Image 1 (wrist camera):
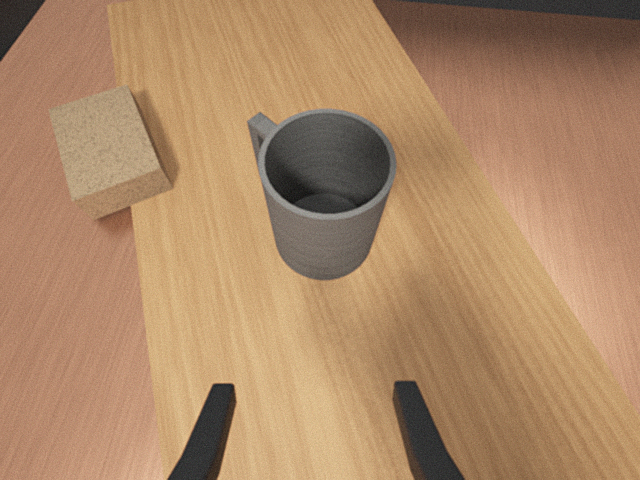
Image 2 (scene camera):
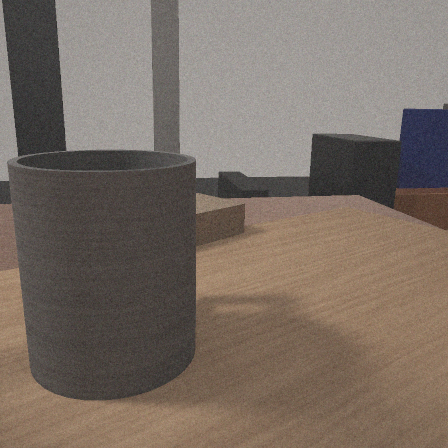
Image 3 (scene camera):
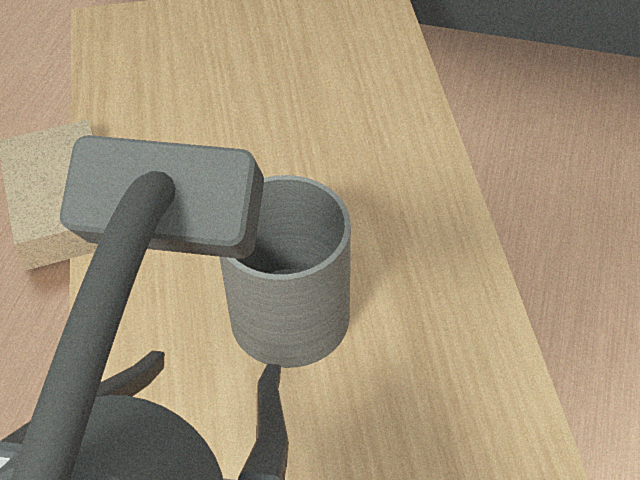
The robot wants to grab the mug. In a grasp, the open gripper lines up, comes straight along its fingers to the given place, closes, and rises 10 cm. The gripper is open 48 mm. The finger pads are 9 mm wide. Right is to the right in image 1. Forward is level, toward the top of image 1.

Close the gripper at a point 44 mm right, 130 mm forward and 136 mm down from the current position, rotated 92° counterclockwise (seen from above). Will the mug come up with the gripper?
No
